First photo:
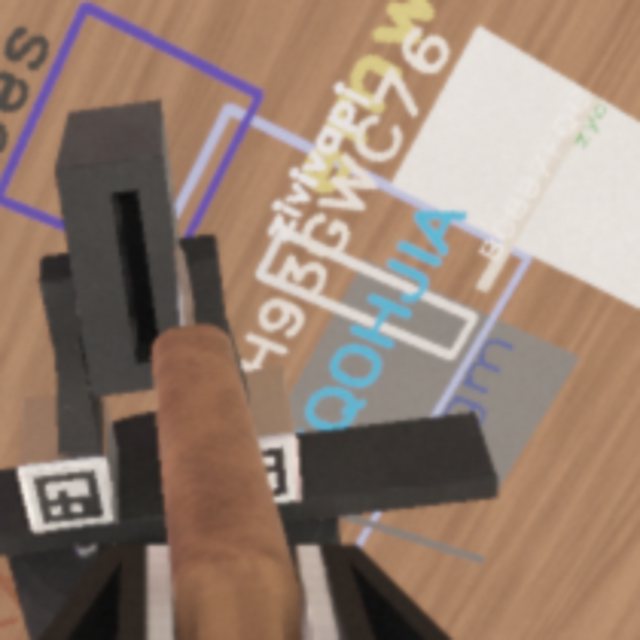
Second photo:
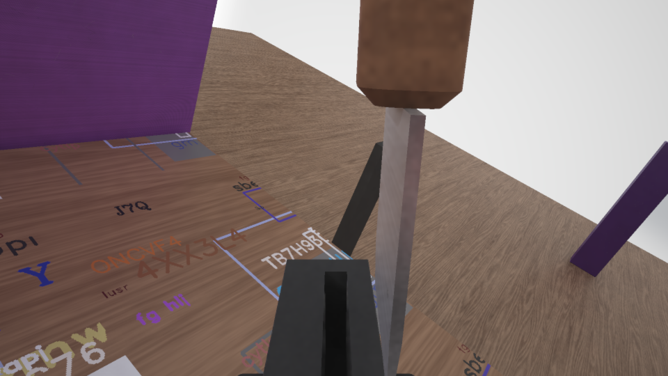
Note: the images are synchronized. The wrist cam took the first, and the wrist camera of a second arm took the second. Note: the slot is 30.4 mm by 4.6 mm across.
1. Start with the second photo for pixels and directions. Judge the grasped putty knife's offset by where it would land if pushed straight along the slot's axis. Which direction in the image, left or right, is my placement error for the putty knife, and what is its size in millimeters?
Right, 7.4 mm
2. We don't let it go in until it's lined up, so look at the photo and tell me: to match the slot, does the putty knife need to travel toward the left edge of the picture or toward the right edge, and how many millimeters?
Toward the left edge, 7.4 mm
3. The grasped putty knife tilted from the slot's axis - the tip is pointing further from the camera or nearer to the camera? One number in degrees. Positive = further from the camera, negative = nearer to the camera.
-4
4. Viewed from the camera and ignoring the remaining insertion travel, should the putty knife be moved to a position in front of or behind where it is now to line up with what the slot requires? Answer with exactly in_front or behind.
behind
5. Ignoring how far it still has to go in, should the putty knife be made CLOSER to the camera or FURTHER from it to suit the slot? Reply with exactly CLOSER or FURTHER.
FURTHER
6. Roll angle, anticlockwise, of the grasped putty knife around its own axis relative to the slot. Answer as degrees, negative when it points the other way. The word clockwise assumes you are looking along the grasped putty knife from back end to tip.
-3
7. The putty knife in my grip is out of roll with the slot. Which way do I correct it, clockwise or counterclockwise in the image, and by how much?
Counterclockwise, by 3°.
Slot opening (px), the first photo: (136, 279)
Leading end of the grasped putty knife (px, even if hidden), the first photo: (183, 321)
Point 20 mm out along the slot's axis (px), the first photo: (135, 320)
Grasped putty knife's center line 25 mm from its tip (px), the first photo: (191, 367)
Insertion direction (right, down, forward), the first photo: [0.00, -0.45, 0.89]
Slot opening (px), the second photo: (336, 320)
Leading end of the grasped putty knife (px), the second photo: (381, 327)
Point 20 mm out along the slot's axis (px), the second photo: (336, 216)
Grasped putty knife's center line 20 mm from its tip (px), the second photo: (392, 204)
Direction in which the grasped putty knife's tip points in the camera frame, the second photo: [-0.04, 0.95, 0.30]
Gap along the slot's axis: 4.4 mm
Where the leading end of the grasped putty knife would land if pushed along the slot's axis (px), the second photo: (380, 350)
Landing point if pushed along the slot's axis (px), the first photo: (182, 312)
